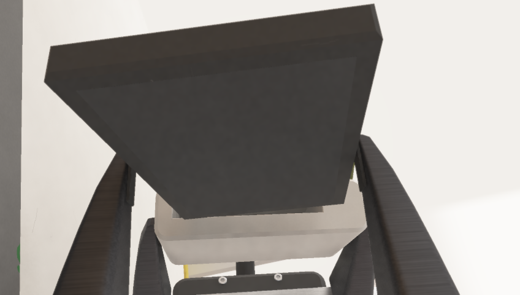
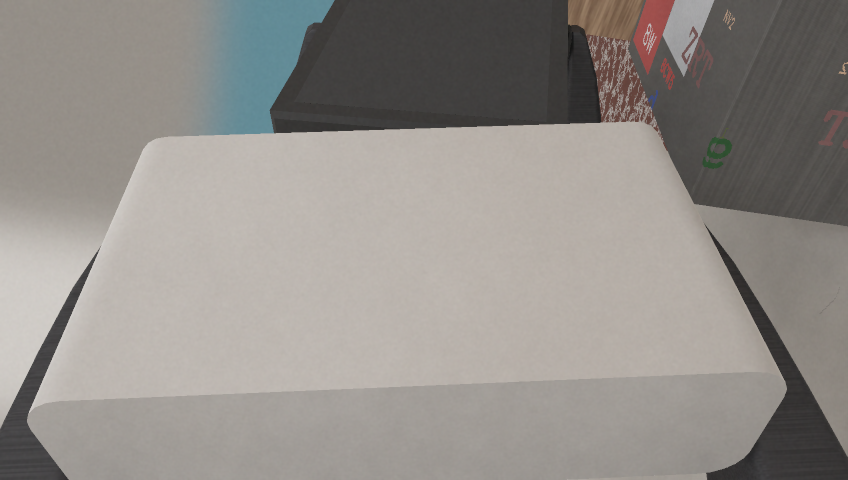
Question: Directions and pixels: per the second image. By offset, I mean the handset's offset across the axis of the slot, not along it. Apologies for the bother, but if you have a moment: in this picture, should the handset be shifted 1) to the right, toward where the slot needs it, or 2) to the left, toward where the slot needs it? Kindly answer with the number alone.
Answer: 1
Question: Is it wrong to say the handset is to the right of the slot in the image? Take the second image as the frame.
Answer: Yes
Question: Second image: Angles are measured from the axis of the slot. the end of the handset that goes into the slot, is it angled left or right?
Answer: left
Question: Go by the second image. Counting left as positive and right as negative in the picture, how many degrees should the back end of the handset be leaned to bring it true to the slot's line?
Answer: 11.5°
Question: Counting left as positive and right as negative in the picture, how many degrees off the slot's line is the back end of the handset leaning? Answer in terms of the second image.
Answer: -11.5°
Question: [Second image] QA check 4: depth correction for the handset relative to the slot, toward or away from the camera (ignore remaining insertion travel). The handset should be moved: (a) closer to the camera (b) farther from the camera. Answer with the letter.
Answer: a
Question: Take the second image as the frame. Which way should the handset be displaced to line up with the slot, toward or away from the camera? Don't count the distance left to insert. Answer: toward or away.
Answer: toward
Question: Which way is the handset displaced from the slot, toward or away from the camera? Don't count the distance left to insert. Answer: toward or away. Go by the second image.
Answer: away
